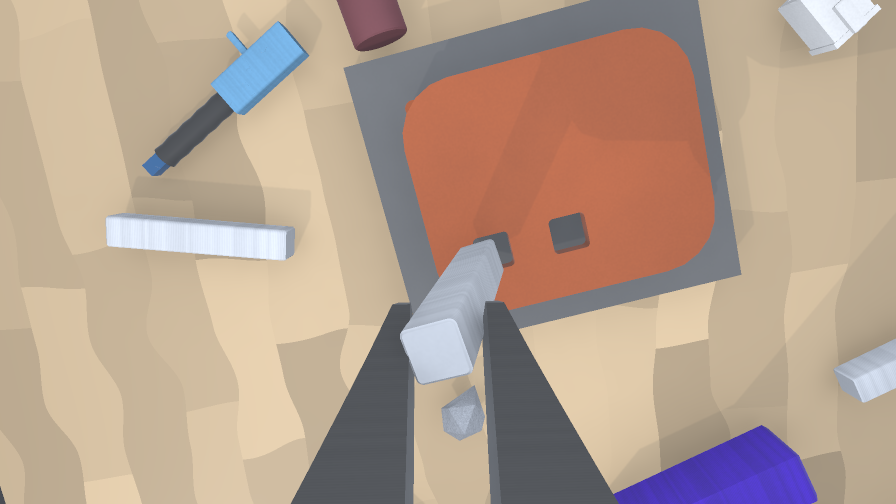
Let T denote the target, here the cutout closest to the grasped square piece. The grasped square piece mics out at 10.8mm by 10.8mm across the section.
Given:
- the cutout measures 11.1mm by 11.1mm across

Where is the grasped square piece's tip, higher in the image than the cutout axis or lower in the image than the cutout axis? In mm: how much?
Lower, 1 mm

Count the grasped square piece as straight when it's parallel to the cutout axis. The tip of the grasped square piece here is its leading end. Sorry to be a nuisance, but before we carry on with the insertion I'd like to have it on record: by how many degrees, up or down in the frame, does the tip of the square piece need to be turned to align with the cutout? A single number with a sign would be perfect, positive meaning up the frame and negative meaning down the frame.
-3.2°

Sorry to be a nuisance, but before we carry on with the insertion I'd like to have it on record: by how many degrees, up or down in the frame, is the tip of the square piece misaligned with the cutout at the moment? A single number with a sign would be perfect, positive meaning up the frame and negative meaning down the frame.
+3.2°
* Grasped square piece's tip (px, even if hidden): (481, 260)
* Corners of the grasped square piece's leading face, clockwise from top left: (460, 249), (491, 240), (502, 270), (471, 279)
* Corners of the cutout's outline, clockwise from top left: (471, 239), (507, 230), (515, 265), (480, 273)
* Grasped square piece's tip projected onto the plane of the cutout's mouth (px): (480, 255)

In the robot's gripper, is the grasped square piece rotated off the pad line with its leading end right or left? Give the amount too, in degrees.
Right, 12.0°

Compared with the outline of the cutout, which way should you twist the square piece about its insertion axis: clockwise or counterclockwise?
Twist it clockwise.

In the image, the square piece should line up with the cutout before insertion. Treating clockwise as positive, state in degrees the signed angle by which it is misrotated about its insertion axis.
-4.9°

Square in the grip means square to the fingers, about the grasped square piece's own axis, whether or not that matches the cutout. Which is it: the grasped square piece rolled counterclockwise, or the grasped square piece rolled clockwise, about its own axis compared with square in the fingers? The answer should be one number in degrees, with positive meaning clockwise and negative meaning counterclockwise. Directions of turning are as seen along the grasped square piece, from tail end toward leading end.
-18.7
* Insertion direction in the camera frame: [0.00, -0.18, 0.98]
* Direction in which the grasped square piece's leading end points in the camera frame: [0.19, -0.23, 0.95]
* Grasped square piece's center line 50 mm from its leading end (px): (448, 326)

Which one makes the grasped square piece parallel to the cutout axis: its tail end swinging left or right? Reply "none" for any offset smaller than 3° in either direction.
Right

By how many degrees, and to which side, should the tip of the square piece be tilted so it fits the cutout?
10.8° to the left
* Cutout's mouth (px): (493, 252)
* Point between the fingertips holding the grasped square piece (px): (448, 313)
